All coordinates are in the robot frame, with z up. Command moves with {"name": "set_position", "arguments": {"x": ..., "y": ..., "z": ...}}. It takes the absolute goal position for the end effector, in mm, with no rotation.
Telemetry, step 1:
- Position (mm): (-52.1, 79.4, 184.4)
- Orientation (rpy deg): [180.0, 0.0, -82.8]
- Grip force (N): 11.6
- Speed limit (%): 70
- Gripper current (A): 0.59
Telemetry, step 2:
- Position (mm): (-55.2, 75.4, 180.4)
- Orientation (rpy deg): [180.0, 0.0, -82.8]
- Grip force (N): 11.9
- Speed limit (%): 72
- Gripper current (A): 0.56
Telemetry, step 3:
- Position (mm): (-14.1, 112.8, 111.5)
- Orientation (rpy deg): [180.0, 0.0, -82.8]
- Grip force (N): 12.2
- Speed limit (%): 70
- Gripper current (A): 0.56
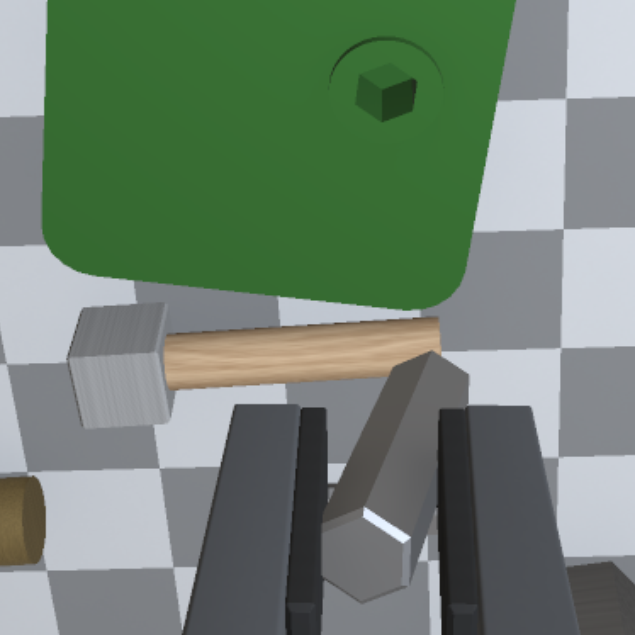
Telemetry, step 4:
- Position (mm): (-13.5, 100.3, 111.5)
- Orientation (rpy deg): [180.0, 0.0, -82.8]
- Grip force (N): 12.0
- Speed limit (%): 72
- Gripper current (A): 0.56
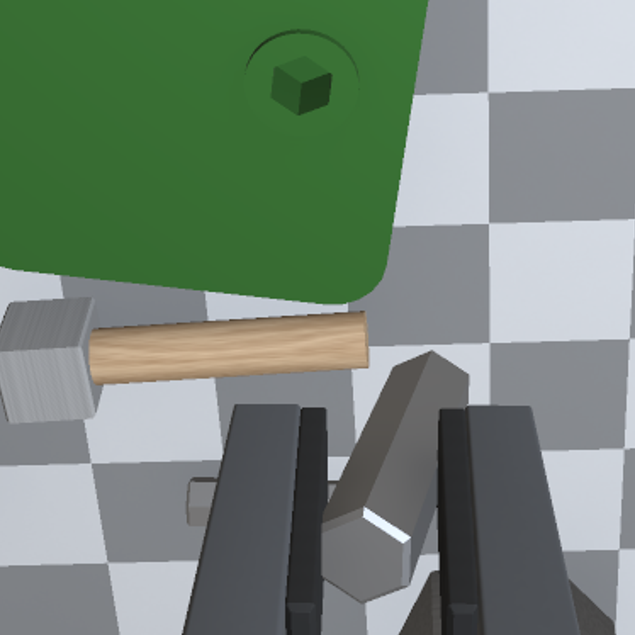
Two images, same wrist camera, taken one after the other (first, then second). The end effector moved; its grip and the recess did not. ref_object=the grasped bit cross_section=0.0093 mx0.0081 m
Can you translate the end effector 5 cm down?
{"name": "set_position", "arguments": {"x": -13.5, "y": 100.3, "z": 61.5}}
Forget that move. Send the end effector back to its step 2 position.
{"name": "set_position", "arguments": {"x": -55.2, "y": 75.4, "z": 180.4}}
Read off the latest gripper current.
0.56 A
